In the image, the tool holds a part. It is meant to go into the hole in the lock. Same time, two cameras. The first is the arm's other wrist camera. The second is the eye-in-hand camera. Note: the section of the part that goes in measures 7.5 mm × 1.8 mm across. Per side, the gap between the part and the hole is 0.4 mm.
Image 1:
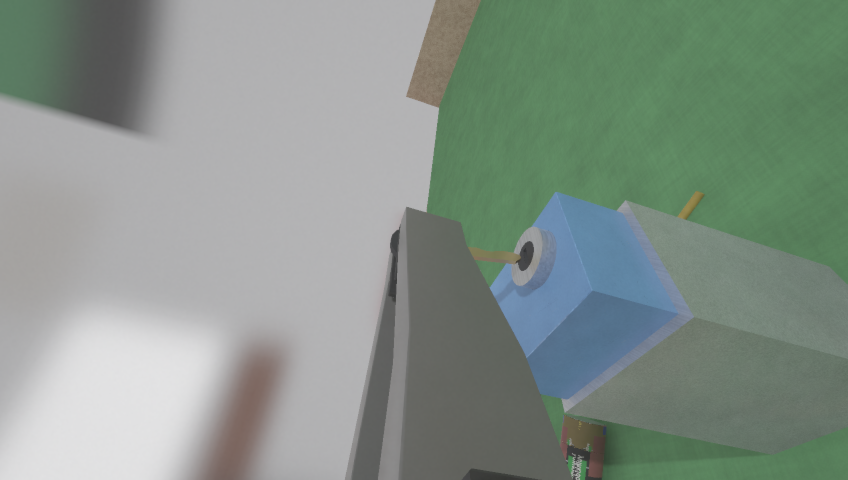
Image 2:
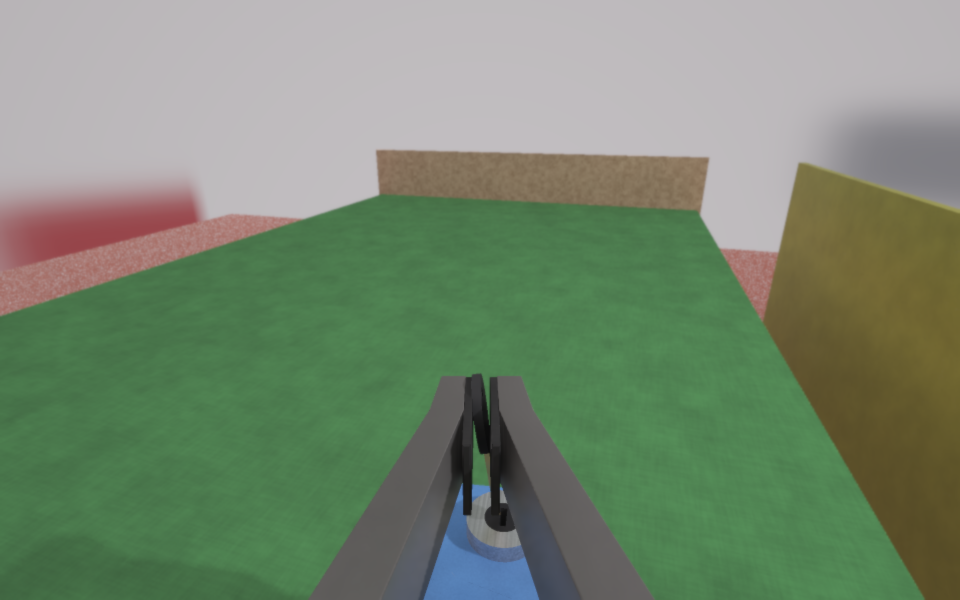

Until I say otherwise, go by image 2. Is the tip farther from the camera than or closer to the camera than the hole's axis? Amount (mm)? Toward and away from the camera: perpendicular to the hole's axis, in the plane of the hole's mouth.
0.0 mm

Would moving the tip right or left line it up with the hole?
right

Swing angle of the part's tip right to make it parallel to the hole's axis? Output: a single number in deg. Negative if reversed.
-8

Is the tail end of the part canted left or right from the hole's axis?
left

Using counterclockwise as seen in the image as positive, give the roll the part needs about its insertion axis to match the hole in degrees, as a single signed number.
-8

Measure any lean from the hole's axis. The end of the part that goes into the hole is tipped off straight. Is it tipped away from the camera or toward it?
away

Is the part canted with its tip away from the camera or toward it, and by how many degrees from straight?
Tip away from the camera, 4°
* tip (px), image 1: [519, 258]
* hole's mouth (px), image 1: [525, 256]
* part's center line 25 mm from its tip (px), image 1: [464, 251]
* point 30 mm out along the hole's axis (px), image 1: [461, 238]
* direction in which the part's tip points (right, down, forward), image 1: [0.98, 0.12, 0.15]
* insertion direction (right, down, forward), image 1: [0.95, 0.26, 0.18]
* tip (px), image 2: [497, 512]
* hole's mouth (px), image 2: [503, 517]
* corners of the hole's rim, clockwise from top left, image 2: [500, 508], [507, 508], [505, 526], [498, 525]
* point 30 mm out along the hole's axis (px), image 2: [504, 448]
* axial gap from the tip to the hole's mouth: 1.9 mm
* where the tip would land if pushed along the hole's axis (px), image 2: [497, 516]
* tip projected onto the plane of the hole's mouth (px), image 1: [523, 259]

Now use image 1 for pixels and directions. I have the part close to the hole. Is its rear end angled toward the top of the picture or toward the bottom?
Bottom

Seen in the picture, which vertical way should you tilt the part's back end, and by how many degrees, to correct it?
Up, 8°
